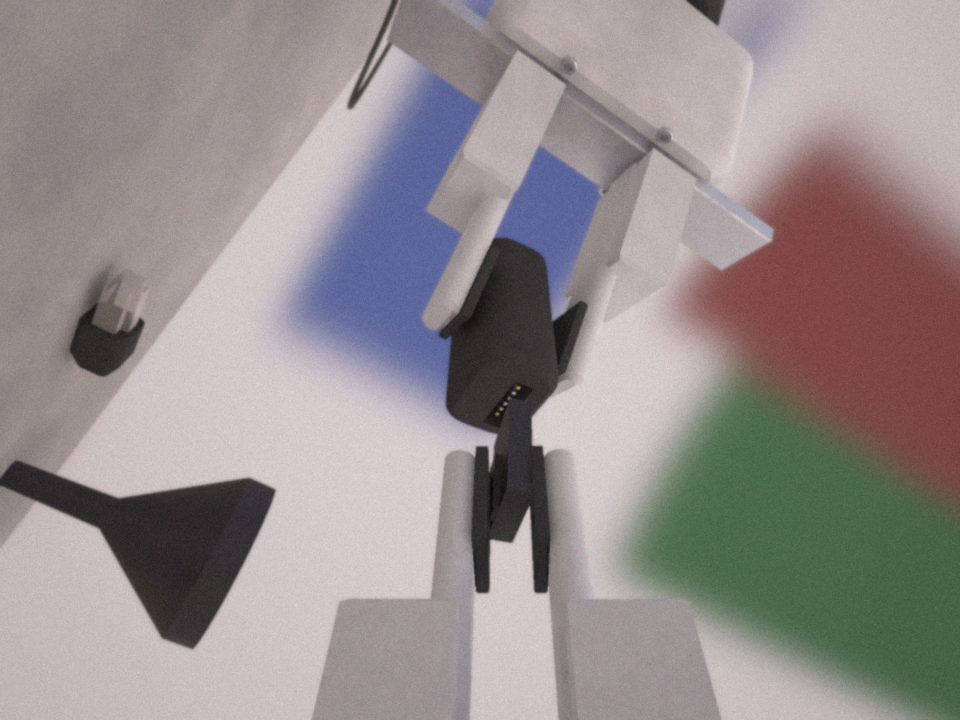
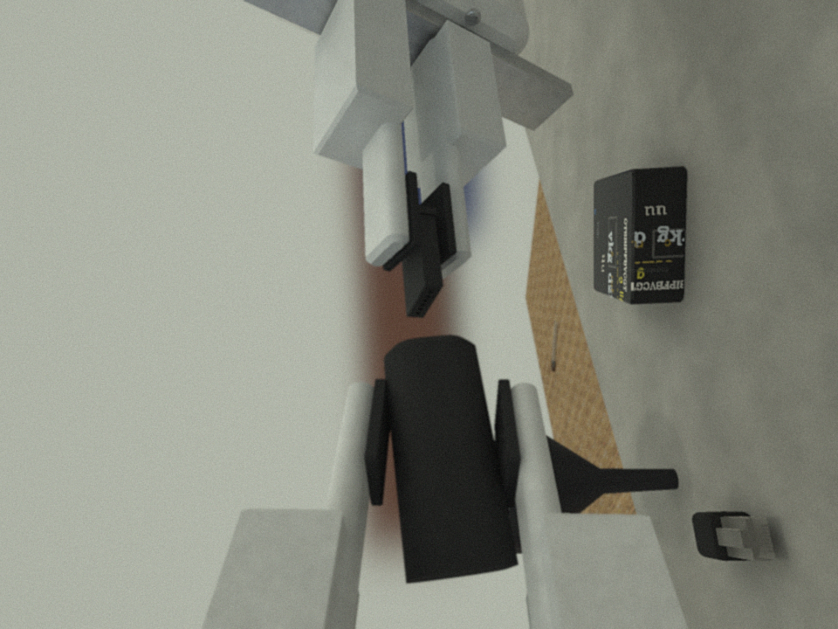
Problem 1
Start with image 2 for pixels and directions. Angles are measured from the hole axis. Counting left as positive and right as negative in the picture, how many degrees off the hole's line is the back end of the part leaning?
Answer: -2.3°

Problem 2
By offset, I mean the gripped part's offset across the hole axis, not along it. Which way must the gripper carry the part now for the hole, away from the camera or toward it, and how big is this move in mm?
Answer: Away from the camera, 6.5 mm.

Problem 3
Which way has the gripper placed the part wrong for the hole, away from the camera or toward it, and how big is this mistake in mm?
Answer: Toward the camera, 6.5 mm.

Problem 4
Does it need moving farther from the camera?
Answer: Yes.

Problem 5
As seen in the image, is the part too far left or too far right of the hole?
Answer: Too far right
